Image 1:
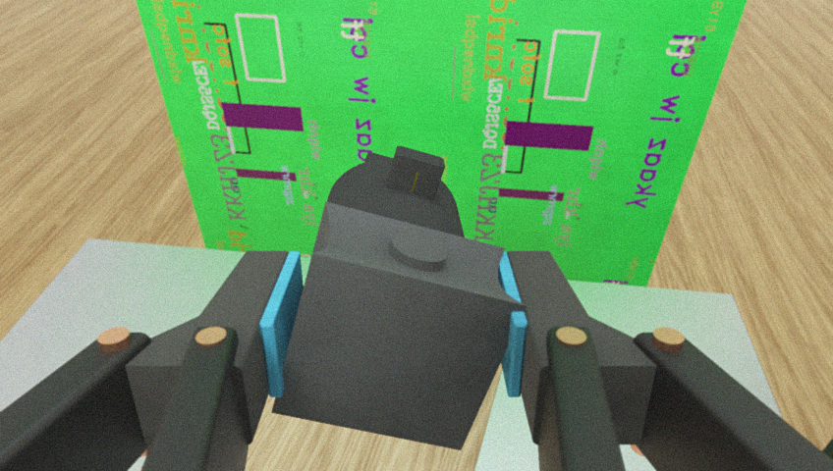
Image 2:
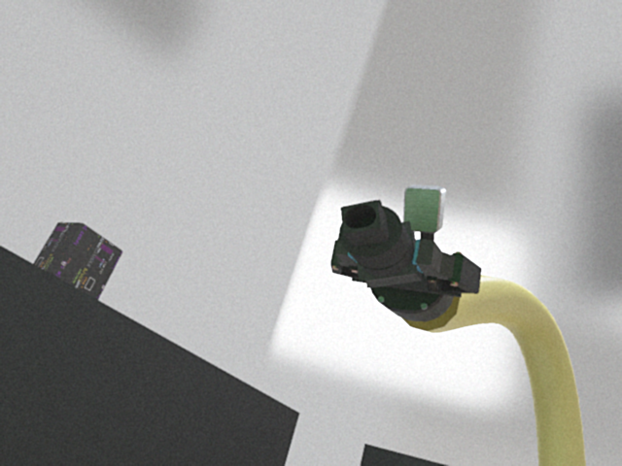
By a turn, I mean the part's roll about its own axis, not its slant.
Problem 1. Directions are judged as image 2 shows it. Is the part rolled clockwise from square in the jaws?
No

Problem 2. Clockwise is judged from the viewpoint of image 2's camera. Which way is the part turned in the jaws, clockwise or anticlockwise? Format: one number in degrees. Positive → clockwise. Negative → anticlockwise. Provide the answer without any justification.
-17

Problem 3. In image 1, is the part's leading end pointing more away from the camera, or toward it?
Away

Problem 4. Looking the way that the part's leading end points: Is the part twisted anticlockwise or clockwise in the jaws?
Clockwise
